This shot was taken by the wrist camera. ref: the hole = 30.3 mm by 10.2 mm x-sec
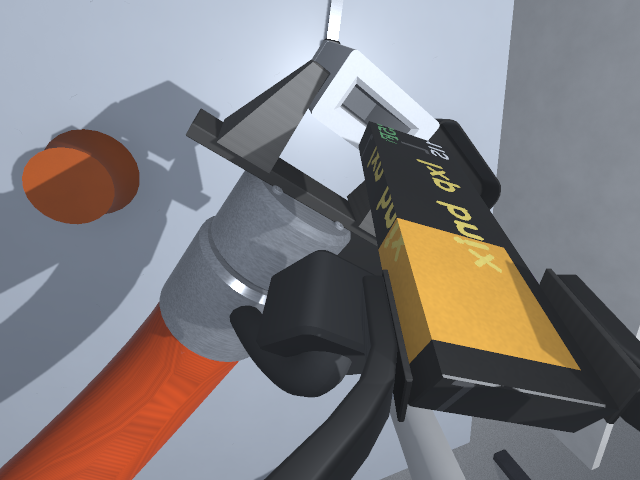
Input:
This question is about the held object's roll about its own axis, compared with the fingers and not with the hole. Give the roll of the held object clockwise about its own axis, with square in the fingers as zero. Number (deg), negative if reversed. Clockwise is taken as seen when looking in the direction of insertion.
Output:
20
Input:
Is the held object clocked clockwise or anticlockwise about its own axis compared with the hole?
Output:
anticlockwise
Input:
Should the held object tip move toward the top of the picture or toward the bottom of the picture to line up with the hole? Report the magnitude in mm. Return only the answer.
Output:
up, 2.7 mm
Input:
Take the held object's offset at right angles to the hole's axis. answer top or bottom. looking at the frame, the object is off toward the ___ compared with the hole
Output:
bottom
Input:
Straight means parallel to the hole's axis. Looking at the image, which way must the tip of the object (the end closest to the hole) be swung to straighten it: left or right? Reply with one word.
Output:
left
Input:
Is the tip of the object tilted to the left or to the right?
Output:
The tip is tilted to the right.
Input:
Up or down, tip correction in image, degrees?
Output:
Down 6°
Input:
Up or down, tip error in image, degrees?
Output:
Up 6°
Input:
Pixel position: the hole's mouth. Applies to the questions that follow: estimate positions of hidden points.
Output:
(378, 119)
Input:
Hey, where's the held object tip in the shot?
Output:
(403, 146)
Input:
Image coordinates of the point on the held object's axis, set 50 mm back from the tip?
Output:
(443, 240)
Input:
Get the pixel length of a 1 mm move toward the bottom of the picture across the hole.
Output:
2.6
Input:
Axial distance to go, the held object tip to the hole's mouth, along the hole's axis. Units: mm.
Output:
25.3 mm
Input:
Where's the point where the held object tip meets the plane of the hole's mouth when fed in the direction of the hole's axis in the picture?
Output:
(380, 126)
